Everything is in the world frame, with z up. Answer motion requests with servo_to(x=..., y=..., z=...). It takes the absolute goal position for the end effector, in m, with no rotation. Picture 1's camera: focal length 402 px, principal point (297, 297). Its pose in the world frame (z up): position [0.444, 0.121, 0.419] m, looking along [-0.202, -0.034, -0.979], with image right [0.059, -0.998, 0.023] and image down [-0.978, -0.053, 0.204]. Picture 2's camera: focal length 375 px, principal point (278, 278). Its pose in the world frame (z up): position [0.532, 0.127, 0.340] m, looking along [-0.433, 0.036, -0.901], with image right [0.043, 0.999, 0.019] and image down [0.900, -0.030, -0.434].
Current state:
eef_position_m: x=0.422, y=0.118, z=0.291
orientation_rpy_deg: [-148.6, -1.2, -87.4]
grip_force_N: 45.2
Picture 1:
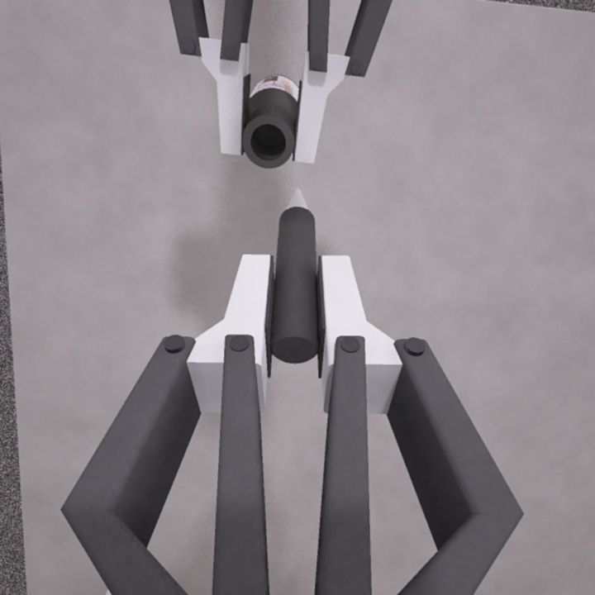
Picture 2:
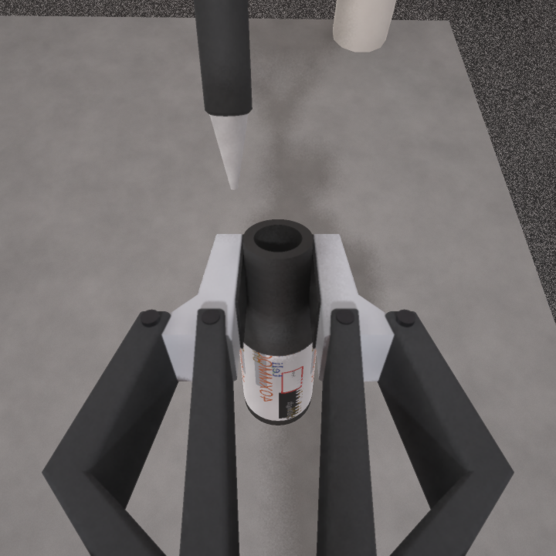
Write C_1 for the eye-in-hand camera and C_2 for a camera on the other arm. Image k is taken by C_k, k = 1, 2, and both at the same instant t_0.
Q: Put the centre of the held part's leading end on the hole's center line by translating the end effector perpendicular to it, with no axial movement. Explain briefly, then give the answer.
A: Now at x=0.422, y=0.118, z=0.291
Move by x=0.015, y=0.013, z=0.007
x: 0.422 + 0.015 = 0.437
y: 0.118 + 0.013 = 0.131
z: 0.291 + 0.007 = 0.298
Answer: servo_to(x=0.437, y=0.131, z=0.298)
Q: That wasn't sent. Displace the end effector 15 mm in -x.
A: servo_to(x=0.407, y=0.118, z=0.291)
